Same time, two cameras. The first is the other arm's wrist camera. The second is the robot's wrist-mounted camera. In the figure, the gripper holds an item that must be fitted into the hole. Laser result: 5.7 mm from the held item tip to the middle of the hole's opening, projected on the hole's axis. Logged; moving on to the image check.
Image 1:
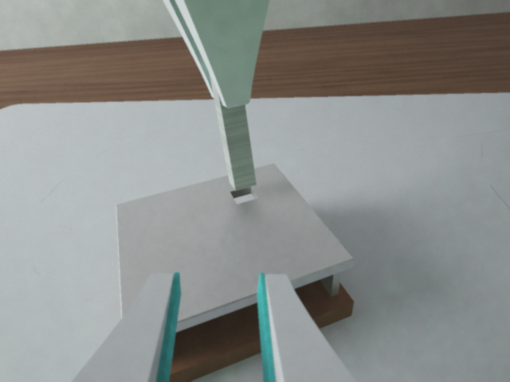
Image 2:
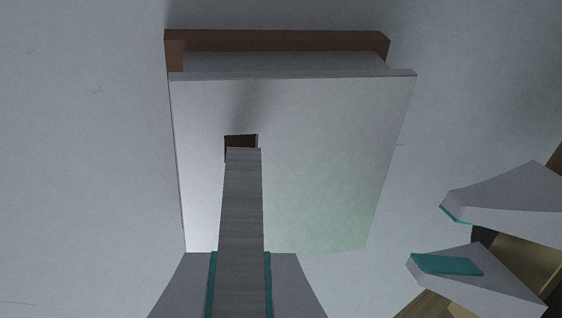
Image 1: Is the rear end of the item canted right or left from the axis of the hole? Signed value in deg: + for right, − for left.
-3

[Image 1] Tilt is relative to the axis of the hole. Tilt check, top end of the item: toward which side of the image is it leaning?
Left

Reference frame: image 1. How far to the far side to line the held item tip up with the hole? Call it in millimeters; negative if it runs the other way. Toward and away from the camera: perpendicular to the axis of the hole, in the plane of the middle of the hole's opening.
-0.1

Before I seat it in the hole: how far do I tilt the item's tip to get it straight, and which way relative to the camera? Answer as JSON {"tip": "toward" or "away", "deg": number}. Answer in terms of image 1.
{"tip": "away", "deg": 8}

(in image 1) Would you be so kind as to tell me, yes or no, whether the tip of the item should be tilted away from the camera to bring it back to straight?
Yes
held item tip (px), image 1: [242, 183]
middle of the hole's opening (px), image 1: [243, 194]
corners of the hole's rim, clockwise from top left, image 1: [229, 191], [250, 186], [258, 197], [236, 204]
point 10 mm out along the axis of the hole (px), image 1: [241, 175]
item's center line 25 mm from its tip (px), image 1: [233, 124]
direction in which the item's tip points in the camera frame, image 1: [0.13, 0.87, 0.47]
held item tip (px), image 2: [243, 160]
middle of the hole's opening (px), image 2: [241, 148]
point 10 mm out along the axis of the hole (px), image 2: [246, 170]
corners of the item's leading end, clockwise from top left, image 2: [226, 146], [261, 147], [259, 174], [226, 173]
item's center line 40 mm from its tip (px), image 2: [239, 292]
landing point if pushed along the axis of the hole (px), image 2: [240, 148]
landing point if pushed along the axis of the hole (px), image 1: [243, 194]

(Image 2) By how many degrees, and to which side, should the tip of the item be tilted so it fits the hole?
9° to the left

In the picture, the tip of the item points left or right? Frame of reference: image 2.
right

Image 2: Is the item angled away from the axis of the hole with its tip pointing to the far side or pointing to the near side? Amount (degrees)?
far side, 1°

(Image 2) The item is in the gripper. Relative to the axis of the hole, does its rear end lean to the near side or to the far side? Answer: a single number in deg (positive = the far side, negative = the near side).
-1
